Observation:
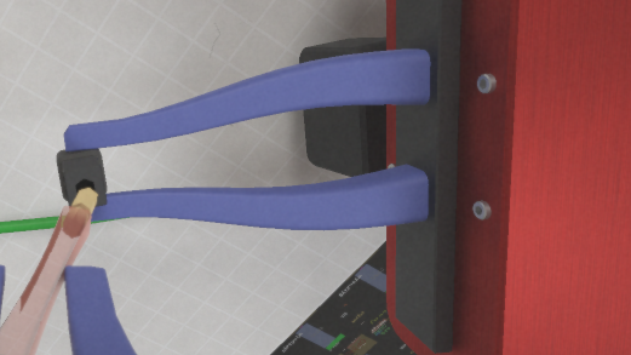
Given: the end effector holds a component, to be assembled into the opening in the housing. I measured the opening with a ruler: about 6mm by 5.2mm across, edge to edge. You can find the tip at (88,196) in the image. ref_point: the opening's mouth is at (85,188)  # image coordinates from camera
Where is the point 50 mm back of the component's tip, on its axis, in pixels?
(20,337)
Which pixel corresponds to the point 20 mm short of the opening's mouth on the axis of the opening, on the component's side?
(91,210)
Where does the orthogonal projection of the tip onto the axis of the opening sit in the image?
(90,208)
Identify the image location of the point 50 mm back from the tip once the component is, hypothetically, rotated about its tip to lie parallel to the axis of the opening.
(111,284)
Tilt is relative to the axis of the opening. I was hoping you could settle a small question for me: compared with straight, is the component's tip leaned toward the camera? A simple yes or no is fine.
Yes
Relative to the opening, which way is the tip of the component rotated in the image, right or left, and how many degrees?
Right, 20 degrees
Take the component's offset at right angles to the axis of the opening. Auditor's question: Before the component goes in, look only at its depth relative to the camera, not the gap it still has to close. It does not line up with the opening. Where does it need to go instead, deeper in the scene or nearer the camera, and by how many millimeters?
Deeper in the scene, 3 mm
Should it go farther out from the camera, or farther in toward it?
Farther out from the camera, 3 mm.
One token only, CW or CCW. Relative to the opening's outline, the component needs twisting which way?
CCW
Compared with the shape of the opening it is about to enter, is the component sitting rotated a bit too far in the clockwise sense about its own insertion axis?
Yes
